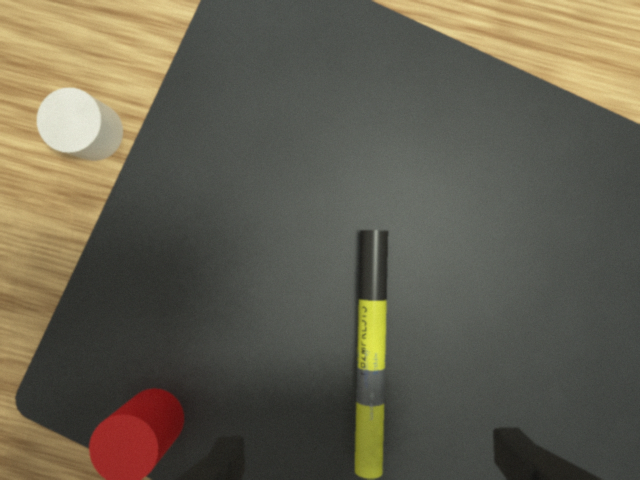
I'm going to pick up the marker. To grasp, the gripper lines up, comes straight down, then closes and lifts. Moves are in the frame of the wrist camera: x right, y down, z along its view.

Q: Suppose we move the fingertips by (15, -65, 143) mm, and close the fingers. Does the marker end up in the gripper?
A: Yes
